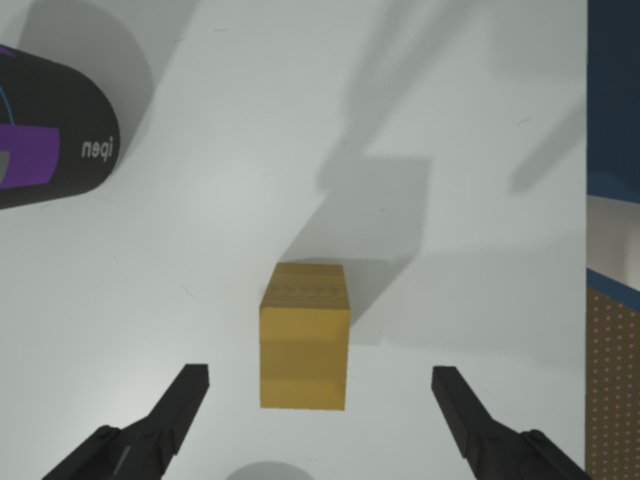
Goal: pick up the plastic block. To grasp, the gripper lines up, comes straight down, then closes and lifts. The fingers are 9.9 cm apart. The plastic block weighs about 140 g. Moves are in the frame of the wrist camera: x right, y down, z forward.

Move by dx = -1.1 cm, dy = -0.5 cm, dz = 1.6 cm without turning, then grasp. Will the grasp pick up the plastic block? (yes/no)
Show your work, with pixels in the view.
Open fingertips: [196, 352] and [398, 353]
Their height above the table: 6.2 cm
Way in: clear.
The fingers overlap it by 0.5 cm from their tips.
Width at the pads: 4.1 cm
Once gripped, the pads press on it head-on.
Weight: about 140 g
Center of mass: [306, 327], 0.2 cm horizontally from the middle of where it's gripped
The pads can hold that.
Answer: yes

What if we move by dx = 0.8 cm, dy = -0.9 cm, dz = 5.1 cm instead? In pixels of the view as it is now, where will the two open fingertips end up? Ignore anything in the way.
[249, 327] and [418, 328]

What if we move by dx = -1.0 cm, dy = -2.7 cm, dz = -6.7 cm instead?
[88, 369] and [472, 373]

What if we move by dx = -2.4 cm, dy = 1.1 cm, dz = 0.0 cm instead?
[154, 400] and [377, 402]

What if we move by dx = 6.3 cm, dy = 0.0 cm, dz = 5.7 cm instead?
[342, 339] and [506, 340]

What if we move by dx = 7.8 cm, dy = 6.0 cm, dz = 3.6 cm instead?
[373, 460] and [555, 462]

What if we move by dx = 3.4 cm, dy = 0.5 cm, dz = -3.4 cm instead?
[277, 423] and [559, 426]

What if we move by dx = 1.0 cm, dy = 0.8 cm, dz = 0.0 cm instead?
[230, 393] and [453, 395]

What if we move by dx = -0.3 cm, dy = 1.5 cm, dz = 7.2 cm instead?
[239, 356] and [393, 357]
